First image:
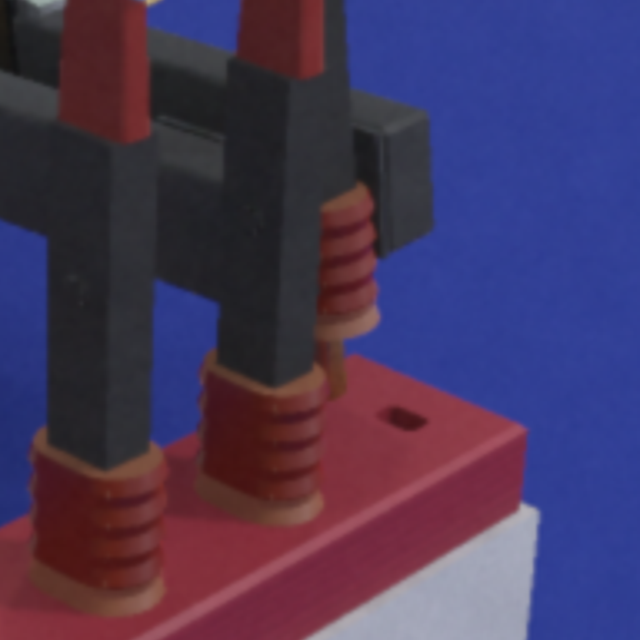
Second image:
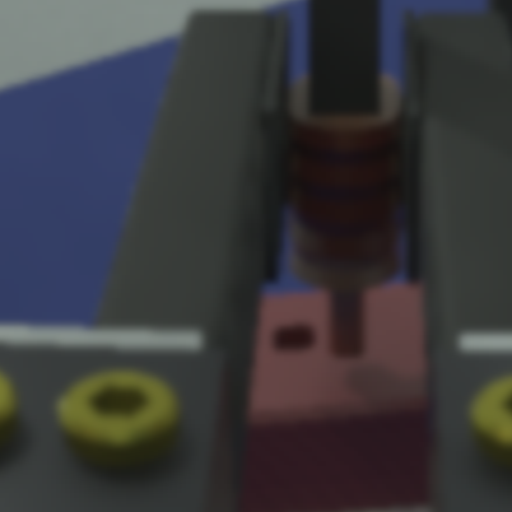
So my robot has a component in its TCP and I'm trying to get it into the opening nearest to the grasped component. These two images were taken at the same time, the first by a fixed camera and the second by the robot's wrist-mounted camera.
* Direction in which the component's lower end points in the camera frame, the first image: [0.03, 0.89, 0.46]
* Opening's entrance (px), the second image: (294, 337)

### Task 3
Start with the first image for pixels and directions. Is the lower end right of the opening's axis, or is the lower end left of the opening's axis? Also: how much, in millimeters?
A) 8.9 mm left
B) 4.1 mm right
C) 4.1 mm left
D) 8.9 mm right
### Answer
A
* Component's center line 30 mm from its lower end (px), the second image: (344, 41)

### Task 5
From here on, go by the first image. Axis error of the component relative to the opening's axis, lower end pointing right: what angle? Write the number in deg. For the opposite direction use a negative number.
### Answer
+6

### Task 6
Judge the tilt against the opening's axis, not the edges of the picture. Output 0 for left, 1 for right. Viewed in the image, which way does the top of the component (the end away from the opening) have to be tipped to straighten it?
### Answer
1

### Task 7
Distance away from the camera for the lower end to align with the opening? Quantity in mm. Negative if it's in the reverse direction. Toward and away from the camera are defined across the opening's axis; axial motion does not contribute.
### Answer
-0.5
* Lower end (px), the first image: (323, 391)

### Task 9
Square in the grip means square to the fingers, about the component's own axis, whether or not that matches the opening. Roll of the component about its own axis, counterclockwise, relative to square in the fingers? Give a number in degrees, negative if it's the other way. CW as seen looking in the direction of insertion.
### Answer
0
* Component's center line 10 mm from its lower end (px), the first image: (318, 311)
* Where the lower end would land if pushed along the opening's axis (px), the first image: (322, 411)

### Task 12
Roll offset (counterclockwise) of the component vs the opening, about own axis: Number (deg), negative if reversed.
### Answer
-3
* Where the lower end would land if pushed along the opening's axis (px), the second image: (349, 368)
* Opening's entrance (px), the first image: (401, 418)
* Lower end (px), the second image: (347, 344)
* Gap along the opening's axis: 2.5 mm
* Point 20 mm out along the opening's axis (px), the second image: (272, 145)
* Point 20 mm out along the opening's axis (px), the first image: (413, 257)
